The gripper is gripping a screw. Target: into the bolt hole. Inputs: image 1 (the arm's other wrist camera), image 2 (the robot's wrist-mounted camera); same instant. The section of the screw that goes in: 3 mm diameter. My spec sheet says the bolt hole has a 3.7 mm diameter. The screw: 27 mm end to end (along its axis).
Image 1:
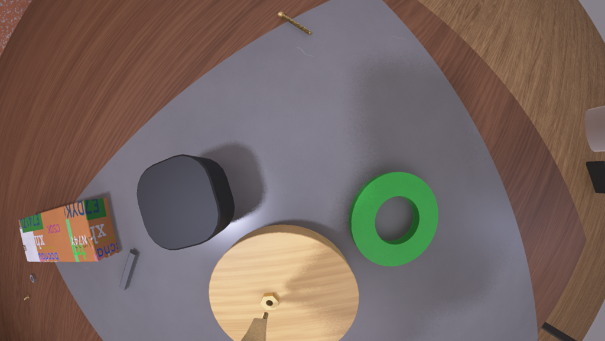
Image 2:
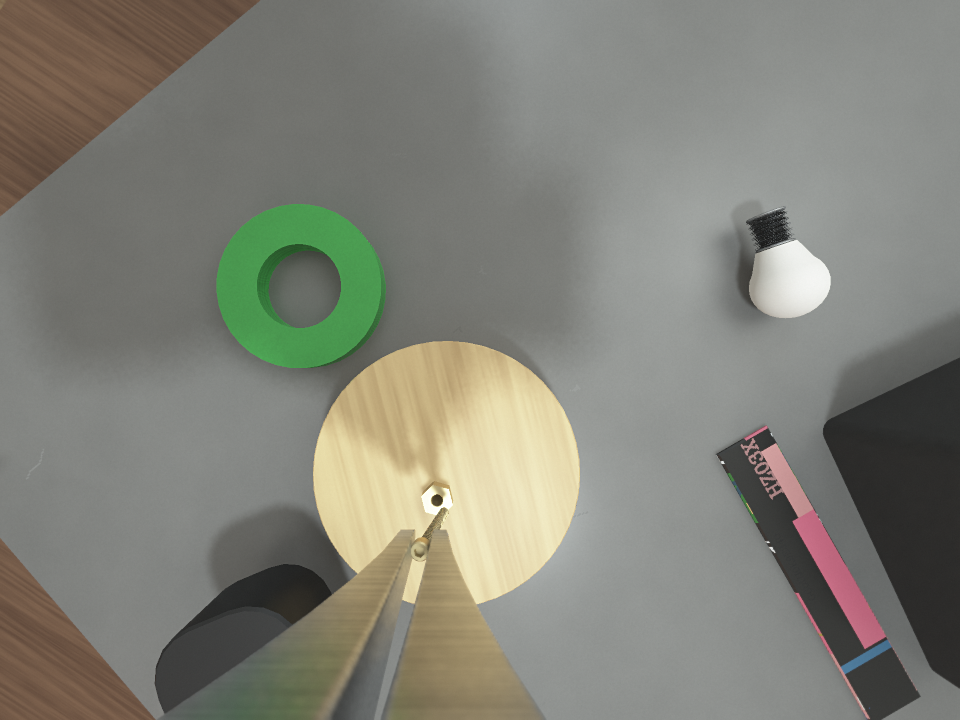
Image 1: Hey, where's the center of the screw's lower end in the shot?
[265, 314]
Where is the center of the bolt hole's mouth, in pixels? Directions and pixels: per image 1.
[269, 303]
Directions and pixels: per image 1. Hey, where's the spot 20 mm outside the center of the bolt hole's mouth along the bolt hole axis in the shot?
[264, 323]
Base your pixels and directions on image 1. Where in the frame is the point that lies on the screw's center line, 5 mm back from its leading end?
[264, 318]
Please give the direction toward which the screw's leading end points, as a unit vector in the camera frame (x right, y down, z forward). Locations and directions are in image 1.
[-0.02, 0.16, 0.99]
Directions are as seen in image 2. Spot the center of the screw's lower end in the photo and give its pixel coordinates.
[444, 511]
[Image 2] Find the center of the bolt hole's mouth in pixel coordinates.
[437, 500]
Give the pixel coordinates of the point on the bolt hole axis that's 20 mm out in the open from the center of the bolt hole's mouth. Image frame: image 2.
[431, 526]
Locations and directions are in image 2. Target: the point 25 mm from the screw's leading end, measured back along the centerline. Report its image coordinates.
[421, 549]
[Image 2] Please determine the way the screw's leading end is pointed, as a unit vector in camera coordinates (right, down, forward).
[0.15, 0.00, 0.99]
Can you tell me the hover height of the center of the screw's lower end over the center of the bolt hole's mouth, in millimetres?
7 mm
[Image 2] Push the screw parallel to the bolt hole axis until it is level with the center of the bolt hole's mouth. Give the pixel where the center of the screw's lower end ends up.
[445, 503]
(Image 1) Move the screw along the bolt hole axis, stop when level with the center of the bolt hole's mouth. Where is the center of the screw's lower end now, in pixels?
[267, 307]
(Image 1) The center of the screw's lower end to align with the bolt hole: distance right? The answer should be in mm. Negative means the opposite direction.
0
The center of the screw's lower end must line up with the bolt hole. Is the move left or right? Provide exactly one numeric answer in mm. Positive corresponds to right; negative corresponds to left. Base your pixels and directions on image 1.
0
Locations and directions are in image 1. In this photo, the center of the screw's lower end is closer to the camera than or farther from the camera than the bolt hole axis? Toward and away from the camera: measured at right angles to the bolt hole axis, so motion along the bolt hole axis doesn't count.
Farther
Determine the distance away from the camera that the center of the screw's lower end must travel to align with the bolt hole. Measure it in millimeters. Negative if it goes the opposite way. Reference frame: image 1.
-3
